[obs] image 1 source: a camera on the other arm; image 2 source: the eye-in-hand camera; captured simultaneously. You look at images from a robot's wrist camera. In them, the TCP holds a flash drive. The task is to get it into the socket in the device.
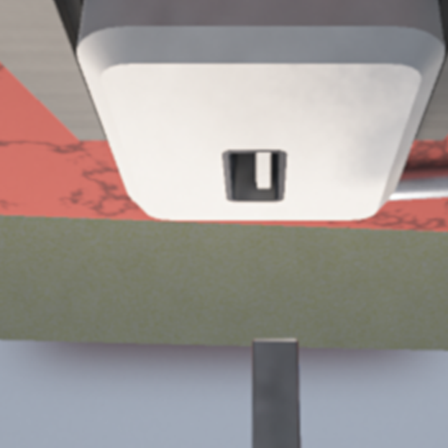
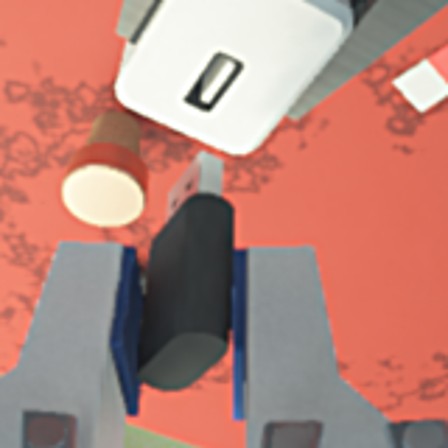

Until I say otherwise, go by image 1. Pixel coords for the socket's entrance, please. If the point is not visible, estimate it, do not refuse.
x=254, y=177

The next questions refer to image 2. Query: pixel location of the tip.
x=195, y=176

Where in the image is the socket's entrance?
x=213, y=83

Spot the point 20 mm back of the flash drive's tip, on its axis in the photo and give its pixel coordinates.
x=188, y=265

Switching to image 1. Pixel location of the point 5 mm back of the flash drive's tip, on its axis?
x=274, y=403

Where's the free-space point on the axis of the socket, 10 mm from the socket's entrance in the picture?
x=254, y=272

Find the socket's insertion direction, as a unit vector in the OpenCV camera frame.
[0.00, -0.85, 0.53]

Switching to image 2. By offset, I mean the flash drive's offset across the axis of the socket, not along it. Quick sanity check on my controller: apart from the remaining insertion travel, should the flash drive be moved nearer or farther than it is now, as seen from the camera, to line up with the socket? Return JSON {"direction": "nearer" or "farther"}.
{"direction": "nearer"}

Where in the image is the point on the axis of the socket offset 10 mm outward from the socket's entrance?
x=211, y=118

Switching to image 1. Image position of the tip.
x=274, y=351

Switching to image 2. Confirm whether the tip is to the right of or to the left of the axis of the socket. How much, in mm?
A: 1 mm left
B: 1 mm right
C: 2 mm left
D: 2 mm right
C

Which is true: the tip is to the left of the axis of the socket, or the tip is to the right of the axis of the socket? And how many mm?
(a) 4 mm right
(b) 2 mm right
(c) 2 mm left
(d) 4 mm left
c

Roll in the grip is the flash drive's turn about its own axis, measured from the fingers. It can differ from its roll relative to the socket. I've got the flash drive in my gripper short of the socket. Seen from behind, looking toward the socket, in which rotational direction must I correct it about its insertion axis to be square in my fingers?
Counter-clockwise

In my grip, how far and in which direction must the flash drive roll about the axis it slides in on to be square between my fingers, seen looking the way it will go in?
31° counterclockwise

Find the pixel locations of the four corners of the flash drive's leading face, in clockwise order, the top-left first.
x=201, y=149, x=224, y=159, x=190, y=201, x=168, y=192

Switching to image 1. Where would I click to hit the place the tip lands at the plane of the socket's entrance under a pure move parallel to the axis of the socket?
x=273, y=207

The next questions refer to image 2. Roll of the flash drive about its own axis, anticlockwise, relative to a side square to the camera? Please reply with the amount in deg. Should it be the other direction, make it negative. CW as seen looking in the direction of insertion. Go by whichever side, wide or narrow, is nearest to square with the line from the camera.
-26

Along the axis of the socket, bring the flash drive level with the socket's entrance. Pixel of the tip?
x=200, y=118

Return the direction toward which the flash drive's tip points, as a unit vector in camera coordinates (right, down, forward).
[0.01, -0.57, 0.82]

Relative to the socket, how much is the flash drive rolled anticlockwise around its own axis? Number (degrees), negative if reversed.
0
